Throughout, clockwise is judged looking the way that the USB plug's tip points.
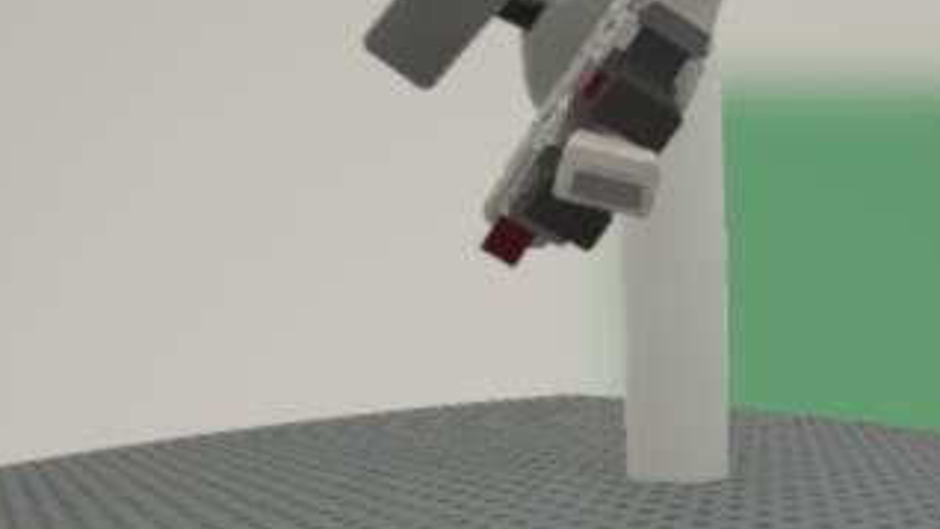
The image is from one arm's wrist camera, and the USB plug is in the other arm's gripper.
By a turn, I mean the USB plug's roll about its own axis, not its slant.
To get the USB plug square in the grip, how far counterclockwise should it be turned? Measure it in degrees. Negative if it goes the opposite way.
+19
